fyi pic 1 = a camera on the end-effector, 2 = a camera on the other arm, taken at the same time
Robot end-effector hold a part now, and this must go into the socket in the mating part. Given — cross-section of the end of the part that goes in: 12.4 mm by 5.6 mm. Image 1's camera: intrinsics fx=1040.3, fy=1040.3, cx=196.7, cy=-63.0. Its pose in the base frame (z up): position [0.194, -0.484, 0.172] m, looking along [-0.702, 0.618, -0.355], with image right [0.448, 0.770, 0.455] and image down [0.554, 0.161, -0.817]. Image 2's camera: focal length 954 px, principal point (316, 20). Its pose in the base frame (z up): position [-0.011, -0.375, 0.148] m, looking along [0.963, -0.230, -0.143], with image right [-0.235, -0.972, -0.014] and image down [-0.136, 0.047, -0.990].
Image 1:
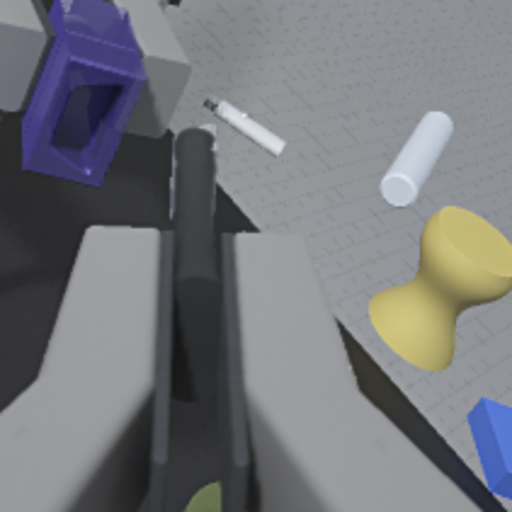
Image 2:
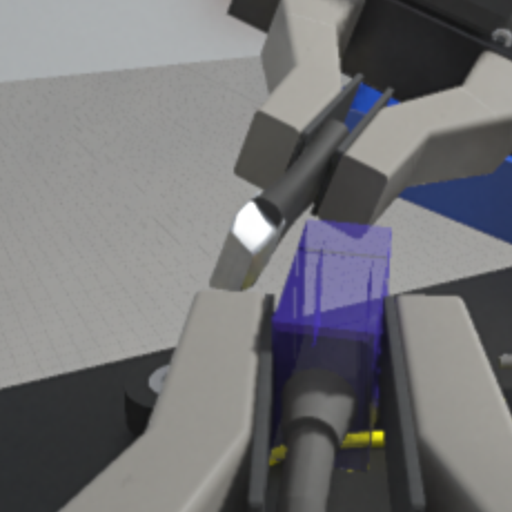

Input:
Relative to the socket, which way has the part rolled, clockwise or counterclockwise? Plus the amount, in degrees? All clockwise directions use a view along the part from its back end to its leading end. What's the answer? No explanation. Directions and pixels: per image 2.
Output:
counterclockwise, 19 deg
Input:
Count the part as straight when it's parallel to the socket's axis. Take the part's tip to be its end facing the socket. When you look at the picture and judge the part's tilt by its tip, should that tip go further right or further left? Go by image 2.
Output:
The tip should go further right.
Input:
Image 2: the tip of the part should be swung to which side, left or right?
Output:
right
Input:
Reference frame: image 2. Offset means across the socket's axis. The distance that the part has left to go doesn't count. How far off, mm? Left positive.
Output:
15 mm
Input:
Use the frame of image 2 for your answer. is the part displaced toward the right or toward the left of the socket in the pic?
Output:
toward the left
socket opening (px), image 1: (85, 125)
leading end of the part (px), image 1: (193, 155)
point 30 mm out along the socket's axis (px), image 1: (107, 266)
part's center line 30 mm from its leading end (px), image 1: (194, 289)
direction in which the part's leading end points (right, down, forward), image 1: [-0.01, -0.29, 0.96]
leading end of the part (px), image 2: (232, 266)
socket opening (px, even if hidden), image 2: (346, 282)
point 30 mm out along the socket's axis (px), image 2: (369, 182)
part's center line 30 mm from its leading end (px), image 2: (307, 178)
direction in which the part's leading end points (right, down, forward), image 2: [-0.33, 0.24, -0.91]
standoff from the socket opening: 1 mm
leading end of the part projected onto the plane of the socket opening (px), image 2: (231, 268)
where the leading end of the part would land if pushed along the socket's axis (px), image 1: (192, 152)
